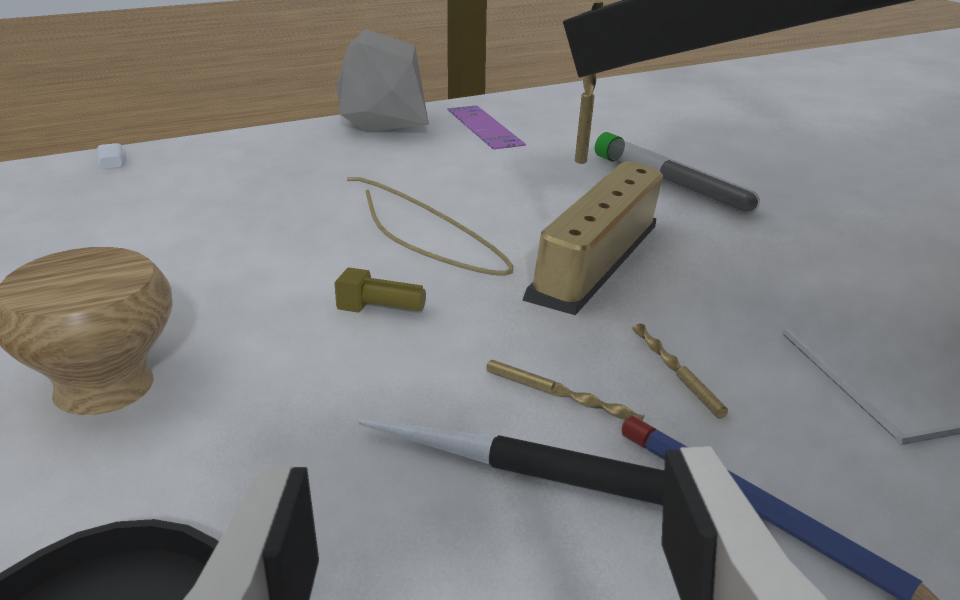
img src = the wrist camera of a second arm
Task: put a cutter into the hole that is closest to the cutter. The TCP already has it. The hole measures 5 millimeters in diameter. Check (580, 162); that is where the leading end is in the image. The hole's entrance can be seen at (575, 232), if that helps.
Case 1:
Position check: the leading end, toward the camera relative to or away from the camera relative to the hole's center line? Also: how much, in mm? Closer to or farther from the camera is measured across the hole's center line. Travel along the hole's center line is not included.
0.5 mm toward

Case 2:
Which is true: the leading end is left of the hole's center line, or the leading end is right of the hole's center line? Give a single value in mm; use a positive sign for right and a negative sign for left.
-2.7

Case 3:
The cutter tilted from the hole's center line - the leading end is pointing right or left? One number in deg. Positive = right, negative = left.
3.6

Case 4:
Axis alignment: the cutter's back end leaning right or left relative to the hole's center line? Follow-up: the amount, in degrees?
3.6° left

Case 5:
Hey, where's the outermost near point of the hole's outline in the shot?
(574, 235)

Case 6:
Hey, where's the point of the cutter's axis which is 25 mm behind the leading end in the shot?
(587, 97)

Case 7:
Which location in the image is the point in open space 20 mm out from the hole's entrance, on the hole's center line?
(583, 186)

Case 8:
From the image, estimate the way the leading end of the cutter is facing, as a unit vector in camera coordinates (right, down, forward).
[-0.04, 0.86, 0.51]

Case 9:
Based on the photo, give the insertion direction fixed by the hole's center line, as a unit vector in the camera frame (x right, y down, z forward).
[-0.10, 0.84, 0.54]

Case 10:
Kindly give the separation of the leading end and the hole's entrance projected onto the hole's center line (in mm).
29.9

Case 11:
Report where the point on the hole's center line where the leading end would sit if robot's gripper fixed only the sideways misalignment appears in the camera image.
(587, 162)

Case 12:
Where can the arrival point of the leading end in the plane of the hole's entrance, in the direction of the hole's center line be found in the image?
(568, 232)
